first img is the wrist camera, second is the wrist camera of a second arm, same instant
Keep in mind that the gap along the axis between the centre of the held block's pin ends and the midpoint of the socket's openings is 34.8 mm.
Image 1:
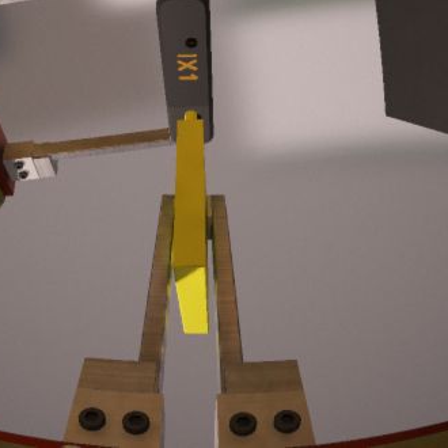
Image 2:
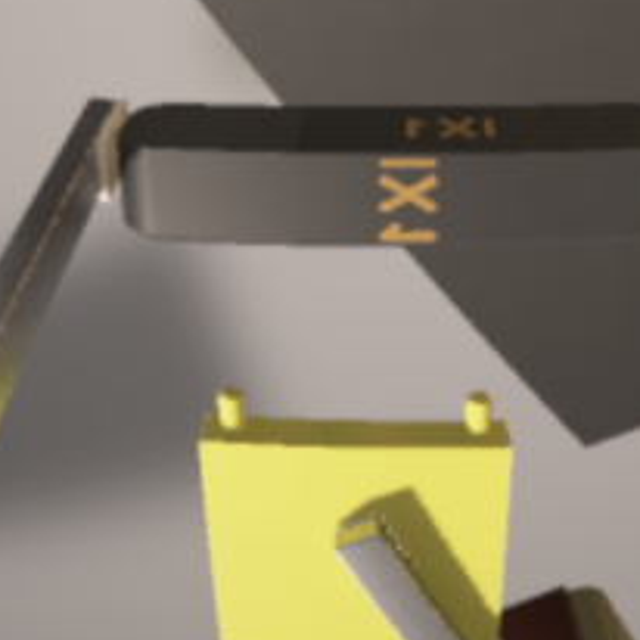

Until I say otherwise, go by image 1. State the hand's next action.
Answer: Shift the held block 6.6 mm towards the camera. Then guide it straight in.

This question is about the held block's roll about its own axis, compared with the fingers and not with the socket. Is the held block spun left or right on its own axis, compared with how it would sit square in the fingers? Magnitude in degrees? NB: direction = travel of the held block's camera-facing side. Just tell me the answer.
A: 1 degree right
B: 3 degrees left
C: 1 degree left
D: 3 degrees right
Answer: B
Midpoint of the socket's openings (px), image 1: (193, 82)
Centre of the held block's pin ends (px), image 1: (193, 152)
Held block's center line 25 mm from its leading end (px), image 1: (193, 204)
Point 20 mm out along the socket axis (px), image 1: (193, 114)
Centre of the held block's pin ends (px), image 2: (354, 395)
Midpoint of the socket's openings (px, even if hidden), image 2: (393, 216)
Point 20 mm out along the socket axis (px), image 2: (393, 323)
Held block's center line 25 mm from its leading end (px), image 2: (356, 503)
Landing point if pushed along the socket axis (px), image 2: (351, 216)
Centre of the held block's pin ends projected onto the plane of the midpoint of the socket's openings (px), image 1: (194, 94)

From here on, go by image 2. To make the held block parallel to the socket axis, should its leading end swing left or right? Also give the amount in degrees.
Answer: 0 degrees
